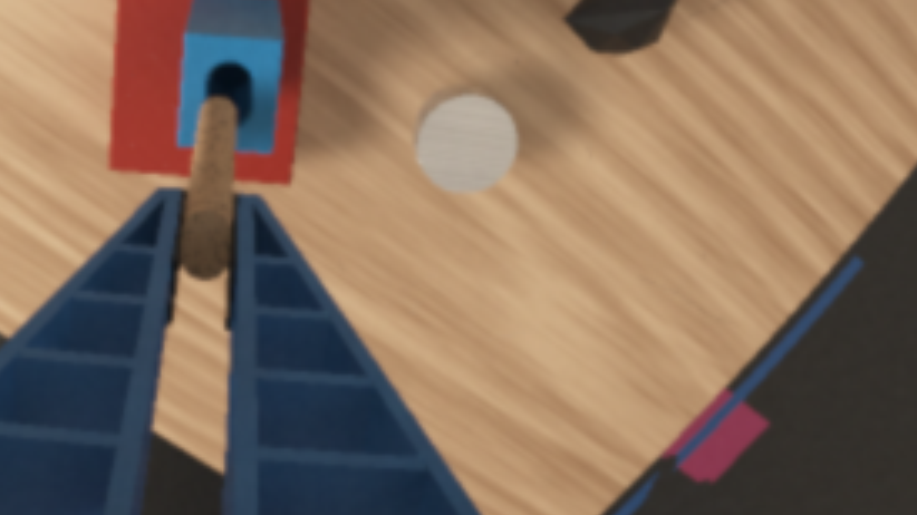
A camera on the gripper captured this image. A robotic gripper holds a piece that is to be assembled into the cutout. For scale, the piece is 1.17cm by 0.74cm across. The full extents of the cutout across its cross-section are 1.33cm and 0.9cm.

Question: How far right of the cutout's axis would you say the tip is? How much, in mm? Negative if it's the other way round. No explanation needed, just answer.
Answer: -2.1
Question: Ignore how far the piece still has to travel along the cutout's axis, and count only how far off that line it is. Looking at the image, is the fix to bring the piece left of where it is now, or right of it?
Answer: The fix is to bring it right.
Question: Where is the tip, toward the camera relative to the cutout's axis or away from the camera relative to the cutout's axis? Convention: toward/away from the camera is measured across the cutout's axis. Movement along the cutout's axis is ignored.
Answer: Away
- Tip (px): (217, 124)
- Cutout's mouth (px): (229, 94)
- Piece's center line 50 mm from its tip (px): (208, 218)
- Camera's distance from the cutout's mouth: 23.2 cm
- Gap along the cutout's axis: 1.6 mm
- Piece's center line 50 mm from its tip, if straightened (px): (208, 219)
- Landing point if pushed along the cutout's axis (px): (217, 122)
